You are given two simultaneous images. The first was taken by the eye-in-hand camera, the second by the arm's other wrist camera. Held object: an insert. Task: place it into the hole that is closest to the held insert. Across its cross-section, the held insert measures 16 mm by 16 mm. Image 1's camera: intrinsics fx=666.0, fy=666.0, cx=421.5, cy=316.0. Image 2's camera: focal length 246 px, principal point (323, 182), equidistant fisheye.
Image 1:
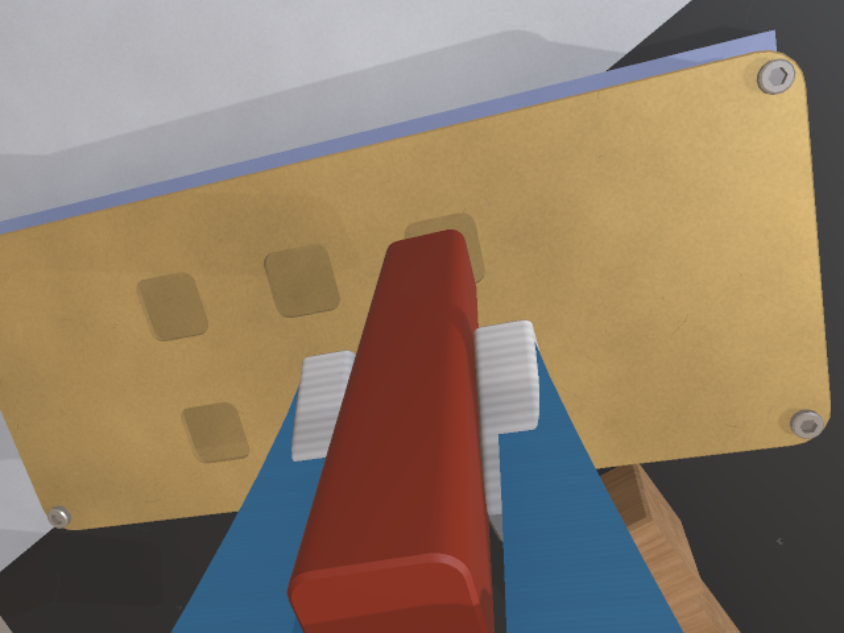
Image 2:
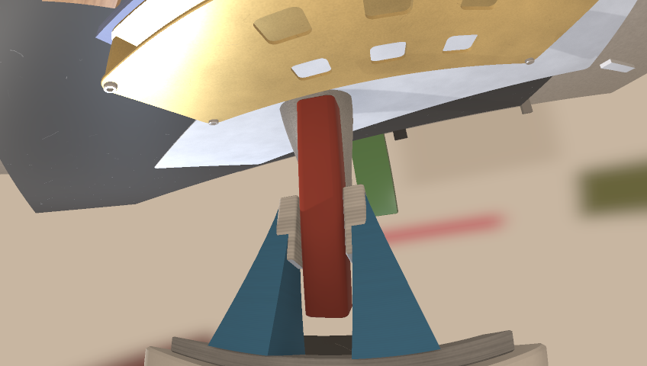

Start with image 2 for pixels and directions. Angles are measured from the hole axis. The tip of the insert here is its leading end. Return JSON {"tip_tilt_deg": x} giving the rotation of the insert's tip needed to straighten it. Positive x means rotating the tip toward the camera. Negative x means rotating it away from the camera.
{"tip_tilt_deg": 9}

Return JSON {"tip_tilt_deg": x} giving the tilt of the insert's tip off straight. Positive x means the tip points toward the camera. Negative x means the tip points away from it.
{"tip_tilt_deg": -9}

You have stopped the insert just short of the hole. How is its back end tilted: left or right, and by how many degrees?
Left, 6°
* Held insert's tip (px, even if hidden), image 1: (431, 271)
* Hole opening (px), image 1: (444, 253)
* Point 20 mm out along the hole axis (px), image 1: (430, 274)
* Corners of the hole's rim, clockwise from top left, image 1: (401, 225), (472, 210), (487, 281), (417, 294)
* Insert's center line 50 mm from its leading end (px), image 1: (416, 412)
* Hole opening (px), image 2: (312, 70)
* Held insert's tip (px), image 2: (318, 105)
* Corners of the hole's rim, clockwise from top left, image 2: (288, 67), (325, 56), (333, 73), (300, 81)
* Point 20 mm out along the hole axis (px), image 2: (319, 110)
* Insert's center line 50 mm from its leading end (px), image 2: (325, 225)
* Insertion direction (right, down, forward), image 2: [-0.17, -0.99, 0.05]
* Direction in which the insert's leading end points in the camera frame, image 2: [-0.05, -0.98, 0.19]
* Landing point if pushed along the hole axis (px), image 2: (312, 70)
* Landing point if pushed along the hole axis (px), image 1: (443, 253)
